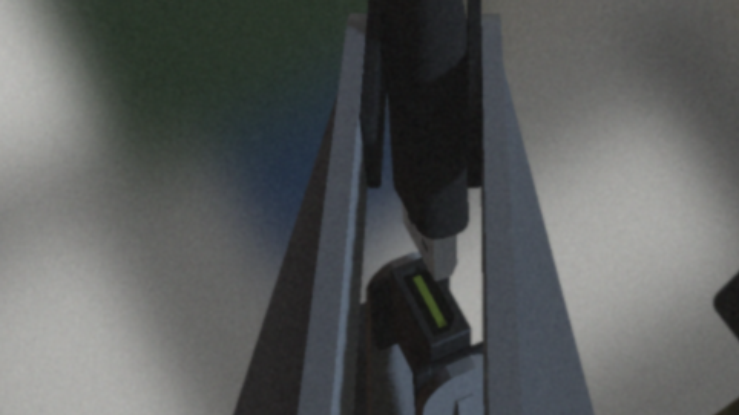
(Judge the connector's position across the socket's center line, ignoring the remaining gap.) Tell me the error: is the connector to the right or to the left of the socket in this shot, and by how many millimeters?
To the right, 0.7 millimeters
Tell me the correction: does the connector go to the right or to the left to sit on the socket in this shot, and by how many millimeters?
To the left, 0.7 millimeters
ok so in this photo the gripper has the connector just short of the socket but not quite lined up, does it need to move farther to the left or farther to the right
farther to the left
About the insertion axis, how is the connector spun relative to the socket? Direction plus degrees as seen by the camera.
CW 3.0°
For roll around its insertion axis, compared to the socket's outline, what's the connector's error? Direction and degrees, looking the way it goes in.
Clockwise 3.0°
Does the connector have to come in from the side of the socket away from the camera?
No
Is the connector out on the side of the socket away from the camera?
No
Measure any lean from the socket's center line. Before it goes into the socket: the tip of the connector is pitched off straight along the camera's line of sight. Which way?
Toward the lens
